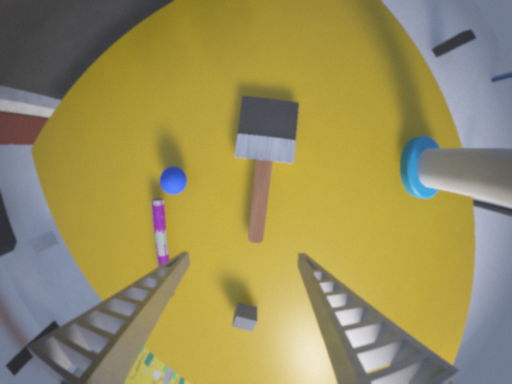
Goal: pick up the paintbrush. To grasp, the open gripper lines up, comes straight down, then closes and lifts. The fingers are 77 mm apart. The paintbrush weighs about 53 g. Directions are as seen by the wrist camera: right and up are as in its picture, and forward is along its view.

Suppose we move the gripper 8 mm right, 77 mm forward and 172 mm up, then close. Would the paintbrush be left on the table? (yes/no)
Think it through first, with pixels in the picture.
Open fingertips: (221, 85) and (287, 85)
Their height above the table: 8 mm
Way in: clear.
Between the pads: nothing. They close 10 mm to the side of it.
Answer: yes

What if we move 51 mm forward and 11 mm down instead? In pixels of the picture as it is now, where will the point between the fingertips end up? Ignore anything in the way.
(246, 253)

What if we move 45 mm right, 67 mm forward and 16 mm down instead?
(290, 252)

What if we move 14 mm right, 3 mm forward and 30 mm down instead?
(261, 296)

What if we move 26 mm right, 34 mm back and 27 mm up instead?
(289, 231)

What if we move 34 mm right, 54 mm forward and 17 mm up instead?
(282, 224)

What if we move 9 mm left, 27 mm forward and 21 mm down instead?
(234, 273)

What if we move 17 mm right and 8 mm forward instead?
(266, 257)

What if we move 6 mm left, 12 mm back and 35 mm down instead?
(234, 310)
